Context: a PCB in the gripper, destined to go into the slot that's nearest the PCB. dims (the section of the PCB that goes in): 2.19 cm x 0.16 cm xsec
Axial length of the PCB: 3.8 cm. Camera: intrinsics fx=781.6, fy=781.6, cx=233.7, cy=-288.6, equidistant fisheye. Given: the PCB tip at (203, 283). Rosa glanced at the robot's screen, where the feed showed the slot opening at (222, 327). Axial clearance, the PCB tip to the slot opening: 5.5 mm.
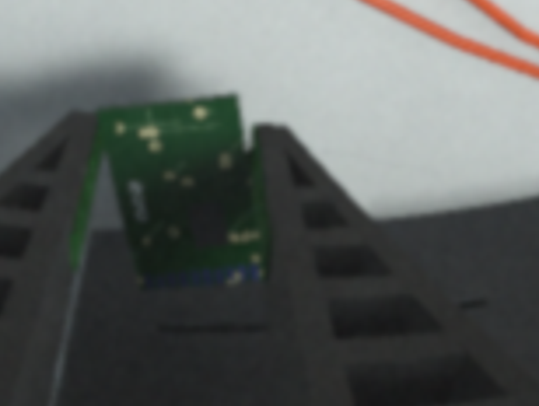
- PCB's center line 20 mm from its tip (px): (185, 196)
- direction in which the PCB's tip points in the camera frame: [0.13, 0.99, 0.00]
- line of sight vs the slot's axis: 45°
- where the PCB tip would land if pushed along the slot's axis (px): (205, 305)

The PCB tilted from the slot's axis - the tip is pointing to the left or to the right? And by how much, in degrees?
right, 6°

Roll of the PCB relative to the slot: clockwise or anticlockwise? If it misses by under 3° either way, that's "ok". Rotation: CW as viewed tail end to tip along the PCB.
ok

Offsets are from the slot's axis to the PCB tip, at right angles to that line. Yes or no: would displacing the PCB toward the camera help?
Yes

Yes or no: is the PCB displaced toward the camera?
No
